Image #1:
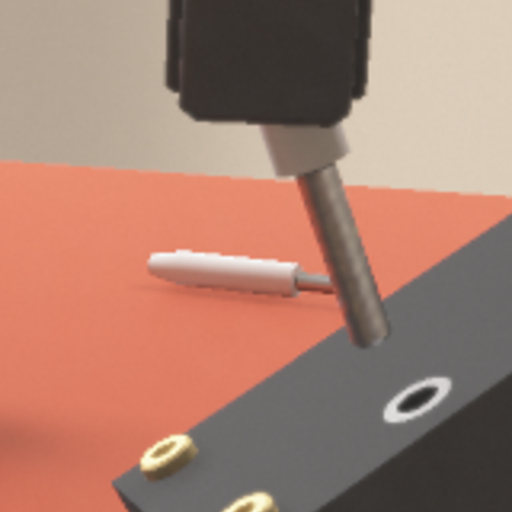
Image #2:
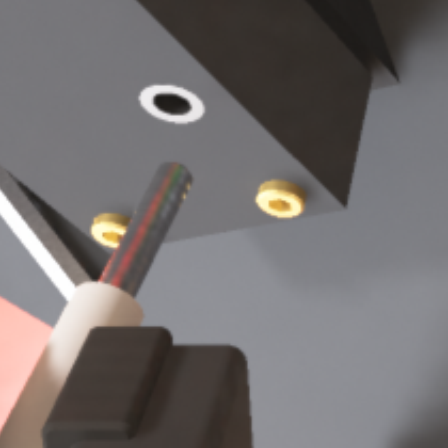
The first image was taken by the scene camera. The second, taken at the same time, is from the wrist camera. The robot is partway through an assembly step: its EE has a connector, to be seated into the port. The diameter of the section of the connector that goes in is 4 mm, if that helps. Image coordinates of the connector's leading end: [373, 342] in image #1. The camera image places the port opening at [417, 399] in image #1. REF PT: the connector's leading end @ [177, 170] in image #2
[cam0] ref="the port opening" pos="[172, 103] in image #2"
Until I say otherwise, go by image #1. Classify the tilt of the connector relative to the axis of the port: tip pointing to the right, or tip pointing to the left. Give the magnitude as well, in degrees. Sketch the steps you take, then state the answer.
Tip at [373, 342]
10 mm back along its center line: [340, 243]
If it were straight, that would be at [325, 252]
The difference has a component of 17.4 px to the right
At about 10.89 px/mm, that's 17.4 / 10.89 = 1.6 mm
Its tail end leans asin(1.6 / 10) = 9° that way, so its tip points to the left
Answer: left, 9°
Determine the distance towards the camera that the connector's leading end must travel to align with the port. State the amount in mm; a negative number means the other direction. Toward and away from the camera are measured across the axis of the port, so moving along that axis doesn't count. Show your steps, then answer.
Image #1: tip at [373, 342], port at [417, 399]
Image #2: tip at [177, 170], port at [172, 103]
Let g be the gap along the axis, d the offset away from image #1's camera, and s the offset to the right in image #1
s ≈ -1.1 mm
In image #1 it looks 6.7 mm out along the axis: 0.92 g + 0.38 d = 6.7
In image #2 it looks 2.6 mm across the axis (right is positive): -0.86 d - 0.51 s = 2.6
Solving: g = 8.3 mm, d = -2.4 mm
Answer: -2.4
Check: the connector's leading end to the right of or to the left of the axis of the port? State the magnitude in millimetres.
left, 1.1 mm
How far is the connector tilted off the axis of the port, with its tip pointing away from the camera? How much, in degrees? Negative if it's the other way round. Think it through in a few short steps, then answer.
Tip at [373, 342]
10 mm back along its center line: [340, 243]
If it were straight, that would be at [325, 252]
The difference has a component of 3.0 px further from the camera
At about 3.32 px/mm, that's 3.0 / 3.32 = 0.9 mm
Its tail end leans asin(0.9 / 10) = 5° that way, so its tip points nearer to the camera
Answer: -5
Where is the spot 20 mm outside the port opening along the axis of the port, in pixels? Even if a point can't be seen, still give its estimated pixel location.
[323, 224]
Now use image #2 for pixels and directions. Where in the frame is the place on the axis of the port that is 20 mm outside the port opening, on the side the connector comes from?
[124, 262]
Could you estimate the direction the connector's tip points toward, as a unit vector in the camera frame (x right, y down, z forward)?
[0.21, -0.64, 0.74]
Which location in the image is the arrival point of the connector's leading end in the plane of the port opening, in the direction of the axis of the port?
[195, 108]
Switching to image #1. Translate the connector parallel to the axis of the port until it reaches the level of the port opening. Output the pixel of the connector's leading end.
[412, 413]
